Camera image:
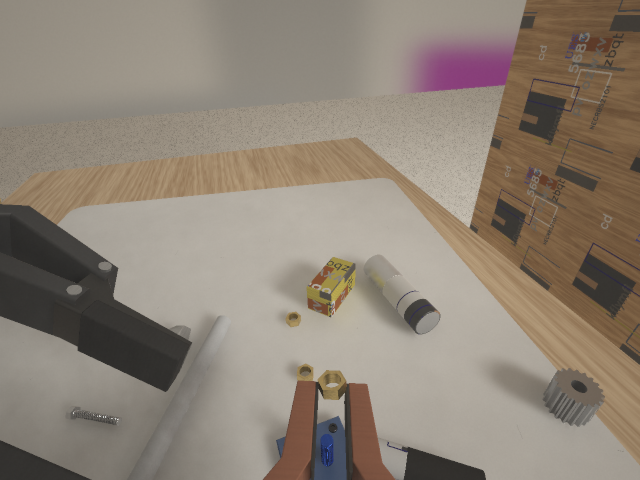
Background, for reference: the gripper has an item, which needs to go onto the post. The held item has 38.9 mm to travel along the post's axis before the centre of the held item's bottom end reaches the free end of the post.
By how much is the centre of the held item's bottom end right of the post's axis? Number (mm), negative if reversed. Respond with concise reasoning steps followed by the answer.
Leading end at x=332, y=389, post at x=326, y=440
Gap along the axis ≈ 38.9 mm
Pushed straight on, it lands at x=333, y=440
Its miss has a component of 6.8 px right
Scale that way ≈ 2.23 px/mm
Offset = 6.8 / 2.23 = 3.0 mm
=> 3.0

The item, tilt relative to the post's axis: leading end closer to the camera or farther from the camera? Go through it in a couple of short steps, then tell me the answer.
If it were straight, the item would be seen about 33° from end-on
It's seen about 43° from end-on
Its upper end leans 43 - 33 = 10° farther from the camera, so its leading end points closer to the camera
=> Closer

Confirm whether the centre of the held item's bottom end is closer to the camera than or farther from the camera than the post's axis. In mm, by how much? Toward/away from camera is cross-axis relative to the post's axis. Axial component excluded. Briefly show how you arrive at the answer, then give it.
Leading end at x=332, y=389, post at x=326, y=440
Gap along the axis ≈ 38.9 mm
Pushed straight on, it lands at x=333, y=440
Its miss has a component of 0.8 px closer to the camera
Scale that way ≈ 2.33 px/mm
Offset = 0.8 / 2.33 = 0.3 mm
=> 0.3 mm closer

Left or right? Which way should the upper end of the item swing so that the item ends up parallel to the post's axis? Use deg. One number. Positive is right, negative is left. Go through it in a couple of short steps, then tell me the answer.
Leading end at x=332, y=389
10 mm back along its center line: x=330, y=370
If it were straight, that would be at x=332, y=373
The difference has a component of 1.5 px left
At about 2.69 px/mm, that's 1.5 / 2.69 = 0.6 mm
Its upper end leans asin(0.6 / 10) = 3° that way, so its leading end points right
=> 3
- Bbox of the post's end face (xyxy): [320, 433, 333, 446]
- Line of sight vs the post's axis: 26°
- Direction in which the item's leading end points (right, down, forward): [0.08, 0.91, 0.40]
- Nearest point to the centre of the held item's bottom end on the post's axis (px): x=324, y=389
